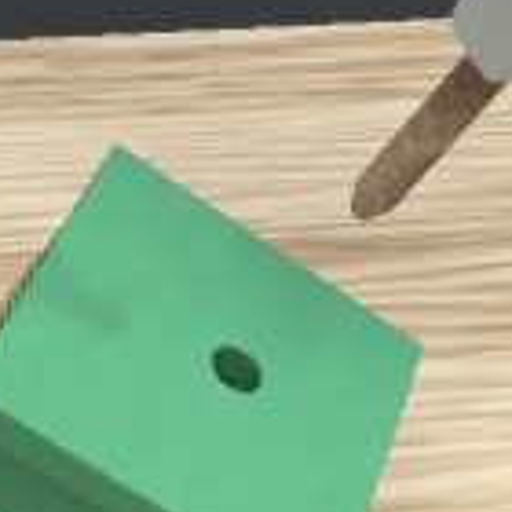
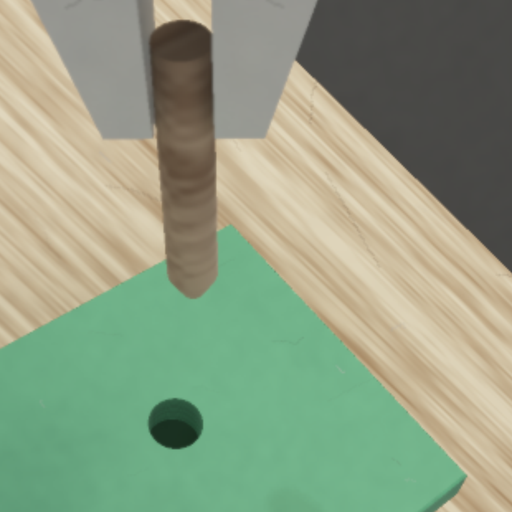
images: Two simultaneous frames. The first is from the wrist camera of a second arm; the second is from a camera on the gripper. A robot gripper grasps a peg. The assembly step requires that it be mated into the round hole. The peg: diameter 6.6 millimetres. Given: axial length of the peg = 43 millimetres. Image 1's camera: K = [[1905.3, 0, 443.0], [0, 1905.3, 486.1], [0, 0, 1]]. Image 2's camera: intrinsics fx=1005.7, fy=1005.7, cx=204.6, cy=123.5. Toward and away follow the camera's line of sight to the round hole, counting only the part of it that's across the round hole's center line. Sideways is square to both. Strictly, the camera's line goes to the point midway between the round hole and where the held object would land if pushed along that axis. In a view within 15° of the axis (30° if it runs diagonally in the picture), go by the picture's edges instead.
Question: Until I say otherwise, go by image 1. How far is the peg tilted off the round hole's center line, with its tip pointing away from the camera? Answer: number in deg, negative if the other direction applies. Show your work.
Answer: If it were straight, the peg would be seen about 55° from end-on
It's seen about 60° from end-on
Its back end leans 60 - 55 = 5° farther from the camera, so its tip points closer to the camera
=> -5

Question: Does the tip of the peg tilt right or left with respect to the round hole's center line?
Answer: Left

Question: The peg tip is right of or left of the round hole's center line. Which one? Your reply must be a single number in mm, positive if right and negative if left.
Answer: -0.6
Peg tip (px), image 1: [358, 212]
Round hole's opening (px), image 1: [236, 369]
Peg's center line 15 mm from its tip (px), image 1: [423, 140]
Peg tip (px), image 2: [193, 289]
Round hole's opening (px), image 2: [175, 423]
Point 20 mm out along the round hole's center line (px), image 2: [184, 353]
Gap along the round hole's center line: 36.6 mm
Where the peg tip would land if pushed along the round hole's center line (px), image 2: [176, 427]
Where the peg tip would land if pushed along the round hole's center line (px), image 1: [234, 365]
